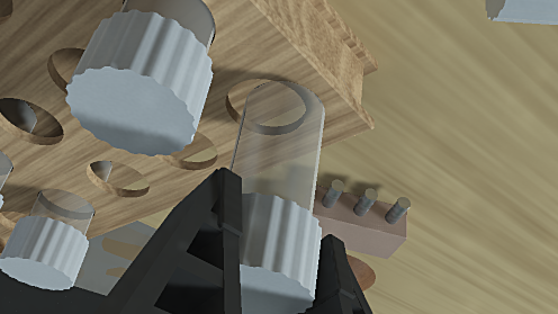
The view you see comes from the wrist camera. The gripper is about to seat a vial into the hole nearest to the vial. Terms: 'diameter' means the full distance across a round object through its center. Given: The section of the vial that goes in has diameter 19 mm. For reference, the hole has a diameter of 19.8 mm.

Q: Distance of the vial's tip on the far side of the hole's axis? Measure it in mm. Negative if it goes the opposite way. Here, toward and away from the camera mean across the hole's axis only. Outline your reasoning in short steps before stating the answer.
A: Tip at (285, 107), hole at (265, 108)
Gap along the axis ≈ 1.0 mm
Pushed straight in, it lands at (285, 104)
Its miss has a component of 8.6 px towards the camera
Scale that way ≈ 2.82 px/mm
Offset = 8.6 / 2.82 = 3.0 mm
Answer: -3.0

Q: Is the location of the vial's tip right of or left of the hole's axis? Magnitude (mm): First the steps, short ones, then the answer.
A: Tip at (285, 107), hole at (265, 108)
Gap along the axis ≈ 1.0 mm
Pushed straight in, it lands at (285, 104)
Its miss has a component of 18.9 px right
Scale that way ≈ 4.17 px/mm
Offset = 18.9 / 4.17 = 4.5 mm
Answer: right, 4.5 mm

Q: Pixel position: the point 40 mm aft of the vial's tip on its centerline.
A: (257, 258)

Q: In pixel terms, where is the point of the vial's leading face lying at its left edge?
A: (249, 100)

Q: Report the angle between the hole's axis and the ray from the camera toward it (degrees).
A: 48 deg

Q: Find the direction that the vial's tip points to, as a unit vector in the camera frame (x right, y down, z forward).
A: [0.15, -0.81, 0.56]

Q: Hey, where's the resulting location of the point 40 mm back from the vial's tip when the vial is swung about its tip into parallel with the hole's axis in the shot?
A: (257, 258)

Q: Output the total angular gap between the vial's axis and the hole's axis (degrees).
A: 0 deg
